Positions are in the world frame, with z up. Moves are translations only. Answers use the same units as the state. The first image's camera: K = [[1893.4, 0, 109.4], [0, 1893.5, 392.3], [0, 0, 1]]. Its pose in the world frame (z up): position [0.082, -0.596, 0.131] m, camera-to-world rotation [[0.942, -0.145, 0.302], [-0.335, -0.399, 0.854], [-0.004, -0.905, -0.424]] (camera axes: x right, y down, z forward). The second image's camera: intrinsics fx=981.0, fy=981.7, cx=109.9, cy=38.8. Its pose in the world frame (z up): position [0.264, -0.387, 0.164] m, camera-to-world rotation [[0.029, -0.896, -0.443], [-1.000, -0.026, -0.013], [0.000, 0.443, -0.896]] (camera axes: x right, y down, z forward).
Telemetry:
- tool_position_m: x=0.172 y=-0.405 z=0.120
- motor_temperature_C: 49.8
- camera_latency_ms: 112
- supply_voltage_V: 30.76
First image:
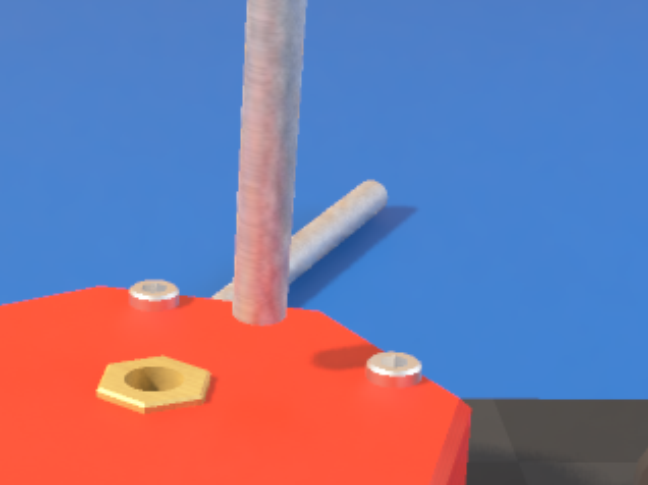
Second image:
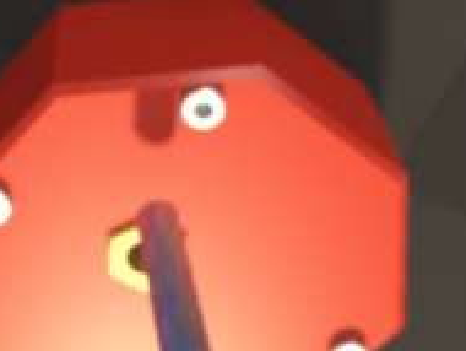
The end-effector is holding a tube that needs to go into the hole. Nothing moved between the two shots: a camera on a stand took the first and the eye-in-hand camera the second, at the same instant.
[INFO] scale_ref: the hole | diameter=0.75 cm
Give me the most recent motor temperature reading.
49.8 C

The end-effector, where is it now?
x=0.172 y=-0.405 z=0.120
